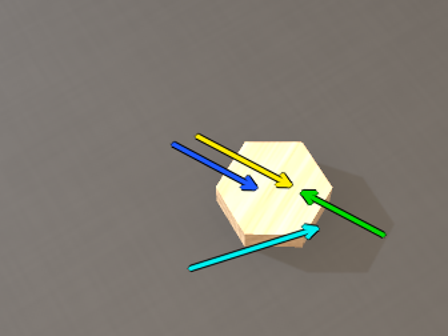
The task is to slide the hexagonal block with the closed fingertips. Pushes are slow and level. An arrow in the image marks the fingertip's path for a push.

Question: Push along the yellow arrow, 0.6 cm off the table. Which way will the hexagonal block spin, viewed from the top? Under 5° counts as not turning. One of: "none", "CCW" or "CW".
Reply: CW
